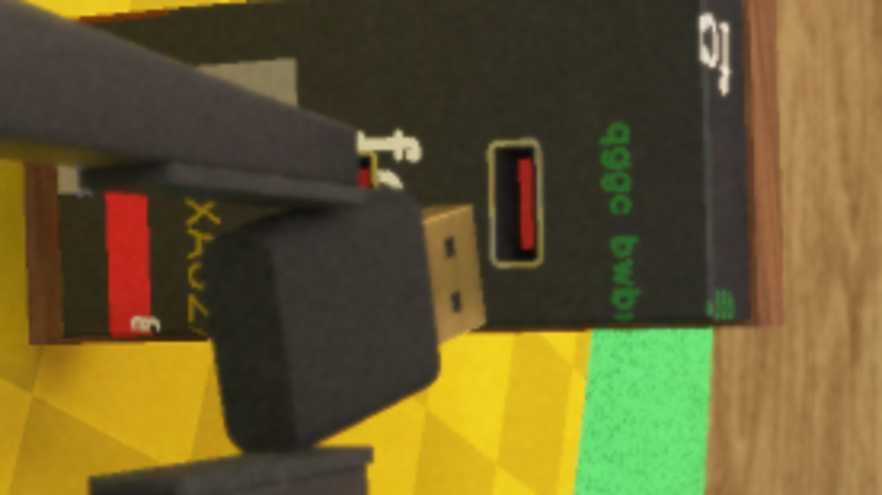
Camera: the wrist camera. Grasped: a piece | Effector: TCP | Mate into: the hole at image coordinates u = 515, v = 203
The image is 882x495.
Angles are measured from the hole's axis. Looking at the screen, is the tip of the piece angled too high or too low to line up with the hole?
Too high
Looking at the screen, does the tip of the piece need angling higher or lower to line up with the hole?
Lower
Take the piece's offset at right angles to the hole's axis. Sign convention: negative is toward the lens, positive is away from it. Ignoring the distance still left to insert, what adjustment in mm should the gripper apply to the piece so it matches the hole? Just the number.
0.8
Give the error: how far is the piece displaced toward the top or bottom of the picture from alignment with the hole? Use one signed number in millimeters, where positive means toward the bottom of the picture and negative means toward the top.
+6.9 mm
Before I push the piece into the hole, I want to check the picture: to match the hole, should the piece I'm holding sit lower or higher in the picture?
higher
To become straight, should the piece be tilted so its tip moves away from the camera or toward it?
It should be tilted so its tip moves away from the camera.
